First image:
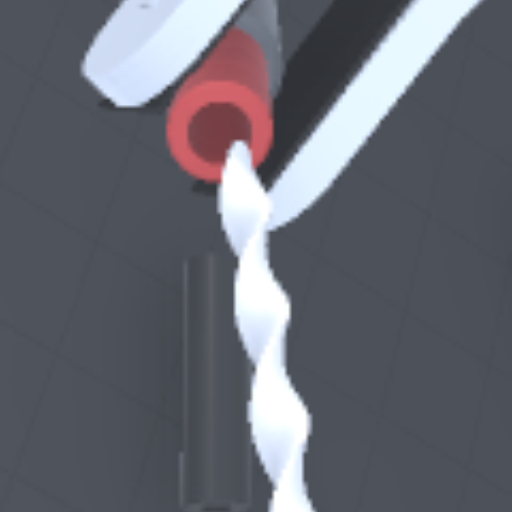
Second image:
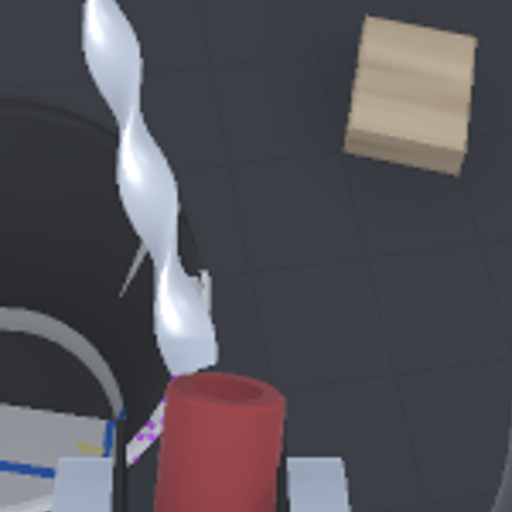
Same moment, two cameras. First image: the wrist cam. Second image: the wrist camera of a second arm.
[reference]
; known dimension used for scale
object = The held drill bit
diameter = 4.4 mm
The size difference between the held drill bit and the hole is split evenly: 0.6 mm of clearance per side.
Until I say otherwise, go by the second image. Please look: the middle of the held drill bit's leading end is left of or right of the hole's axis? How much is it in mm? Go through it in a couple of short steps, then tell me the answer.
Leading end at (194, 369), hole at (226, 388)
Gap along the axis ≈ 1.1 mm
Pushed straight in, it lands at (193, 384)
Its miss has a component of 34.0 px left
Scale that way ≈ 13.15 px/mm
Offset = 34.0 / 13.15 = 2.6 mm
Final answer: Left, 2.6 mm
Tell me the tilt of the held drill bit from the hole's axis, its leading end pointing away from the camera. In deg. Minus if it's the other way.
-13
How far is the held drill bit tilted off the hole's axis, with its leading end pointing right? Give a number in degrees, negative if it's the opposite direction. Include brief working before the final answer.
Leading end at (194, 369)
20 mm back along its center line: (127, 109)
If it were straight, that would be at (223, 102)
The difference has a component of 96.3 px left
At about 12.62 px/mm, that's 96.3 / 12.62 = 7.6 mm
Its tail end leans asin(7.6 / 20) = 22° that way, so its leading end points right
Final answer: +22
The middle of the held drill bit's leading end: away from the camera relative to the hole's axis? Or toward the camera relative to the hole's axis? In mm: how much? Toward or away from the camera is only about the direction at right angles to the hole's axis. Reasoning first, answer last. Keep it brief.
The second image: leading end at (194, 369), hole at (226, 388)
The first image: leading end at (239, 159), hole at (219, 133)
Let g be the gap along the axis, d the offset away from the second image's camera, and s the offset to the right in the second image
s ≈ -2.6 mm
In the second image it looks 1.0 mm out along the axis: 0.96 g + 0.27 d = 1.0
In the first image it looks 1.6 mm across the axis (right is positive): -0.75 d - 0.66 s = 1.6
Solving: g = 1.0 mm, d = 0.2 mm
Final answer: Away, 0.2 mm
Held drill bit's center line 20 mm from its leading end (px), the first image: (267, 340)
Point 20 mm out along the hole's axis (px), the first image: (220, 216)
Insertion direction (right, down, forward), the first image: [-0.06, -0.15, 0.99]
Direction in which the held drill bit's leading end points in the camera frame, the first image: [-0.15, -0.56, 0.82]
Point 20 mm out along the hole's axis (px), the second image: (254, 120)
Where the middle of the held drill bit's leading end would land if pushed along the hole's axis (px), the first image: (239, 155)
